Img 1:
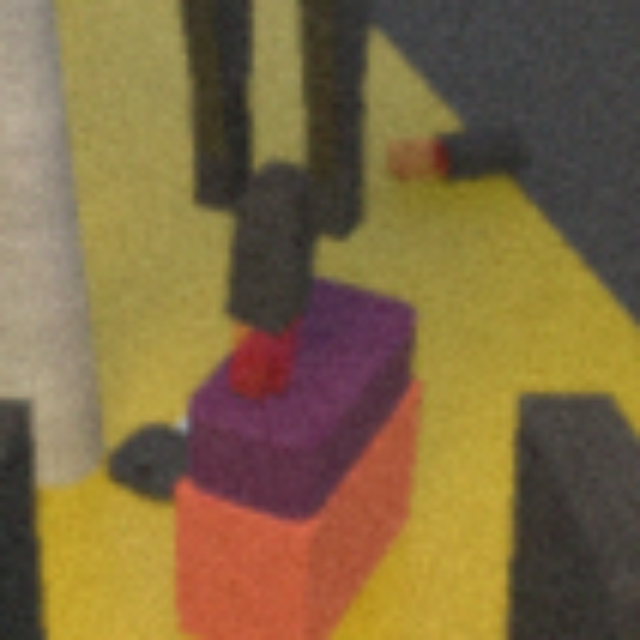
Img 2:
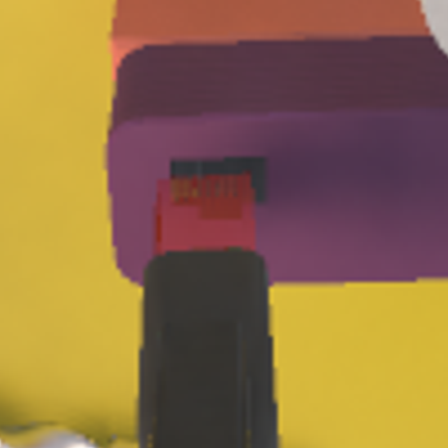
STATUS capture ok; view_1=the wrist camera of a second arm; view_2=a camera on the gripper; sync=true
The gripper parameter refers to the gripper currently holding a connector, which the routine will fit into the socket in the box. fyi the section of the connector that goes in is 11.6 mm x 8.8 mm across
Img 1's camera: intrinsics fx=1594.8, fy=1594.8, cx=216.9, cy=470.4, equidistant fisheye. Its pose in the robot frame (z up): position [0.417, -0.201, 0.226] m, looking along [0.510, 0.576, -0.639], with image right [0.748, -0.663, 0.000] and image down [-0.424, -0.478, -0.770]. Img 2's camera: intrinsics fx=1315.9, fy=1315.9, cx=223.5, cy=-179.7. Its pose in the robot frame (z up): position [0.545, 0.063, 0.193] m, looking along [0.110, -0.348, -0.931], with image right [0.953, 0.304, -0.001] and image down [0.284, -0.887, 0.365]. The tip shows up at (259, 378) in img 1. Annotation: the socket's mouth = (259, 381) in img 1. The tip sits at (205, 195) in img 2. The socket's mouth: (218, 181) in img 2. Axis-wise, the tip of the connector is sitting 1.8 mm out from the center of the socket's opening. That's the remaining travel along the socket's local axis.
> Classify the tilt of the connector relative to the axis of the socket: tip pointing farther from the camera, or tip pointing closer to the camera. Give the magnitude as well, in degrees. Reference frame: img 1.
Farther, 1°
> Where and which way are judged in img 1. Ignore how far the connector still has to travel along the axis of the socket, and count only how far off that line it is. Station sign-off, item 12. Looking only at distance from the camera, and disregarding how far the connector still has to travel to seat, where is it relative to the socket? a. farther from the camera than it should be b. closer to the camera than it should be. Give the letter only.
b
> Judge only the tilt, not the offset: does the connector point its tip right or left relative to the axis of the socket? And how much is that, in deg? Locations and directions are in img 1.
Left, 4°
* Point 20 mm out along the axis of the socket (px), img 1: (261, 287)
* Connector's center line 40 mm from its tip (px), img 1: (281, 184)
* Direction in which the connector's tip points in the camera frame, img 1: [-0.08, 0.76, 0.65]
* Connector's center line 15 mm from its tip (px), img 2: (206, 286)
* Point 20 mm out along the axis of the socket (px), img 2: (217, 294)
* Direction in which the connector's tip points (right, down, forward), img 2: [-0.02, -0.43, 0.90]
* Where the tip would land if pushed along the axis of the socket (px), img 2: (205, 186)
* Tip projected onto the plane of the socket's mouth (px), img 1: (259, 386)
